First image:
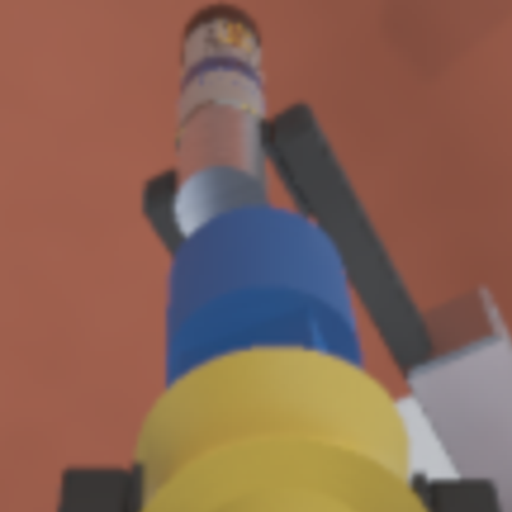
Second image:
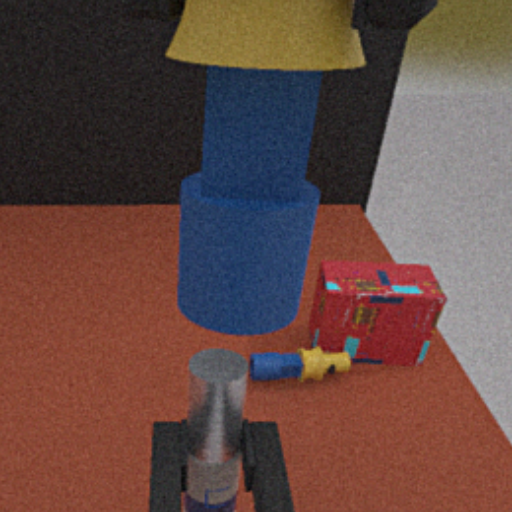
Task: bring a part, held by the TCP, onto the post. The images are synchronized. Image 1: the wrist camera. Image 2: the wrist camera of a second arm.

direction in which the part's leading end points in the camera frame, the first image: [0.01, -0.53, 0.85]
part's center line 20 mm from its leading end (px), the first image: [263, 367]
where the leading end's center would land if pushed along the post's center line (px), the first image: [252, 228]
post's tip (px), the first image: [222, 209]
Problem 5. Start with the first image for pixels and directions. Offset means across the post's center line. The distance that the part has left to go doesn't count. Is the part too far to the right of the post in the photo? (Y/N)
Y
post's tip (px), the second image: [218, 364]
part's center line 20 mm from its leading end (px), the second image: [248, 195]
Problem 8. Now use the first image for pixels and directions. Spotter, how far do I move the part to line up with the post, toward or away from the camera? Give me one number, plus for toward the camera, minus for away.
+3.1 mm
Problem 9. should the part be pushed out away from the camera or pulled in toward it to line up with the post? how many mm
pulled in toward the camera, 3.1 mm
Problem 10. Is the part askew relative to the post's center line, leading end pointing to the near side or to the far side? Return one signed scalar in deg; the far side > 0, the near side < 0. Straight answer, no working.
0.9
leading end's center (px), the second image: [236, 305]
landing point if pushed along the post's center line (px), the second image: [230, 377]
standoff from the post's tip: 16.8 mm
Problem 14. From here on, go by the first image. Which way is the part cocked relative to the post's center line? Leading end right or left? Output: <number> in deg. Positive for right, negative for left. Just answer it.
-1.0
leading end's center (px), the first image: [255, 286]
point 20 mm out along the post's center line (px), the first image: [223, 278]
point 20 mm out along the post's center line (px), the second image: [224, 278]
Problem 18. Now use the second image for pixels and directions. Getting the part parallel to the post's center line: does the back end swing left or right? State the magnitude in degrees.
left, 1.2 degrees
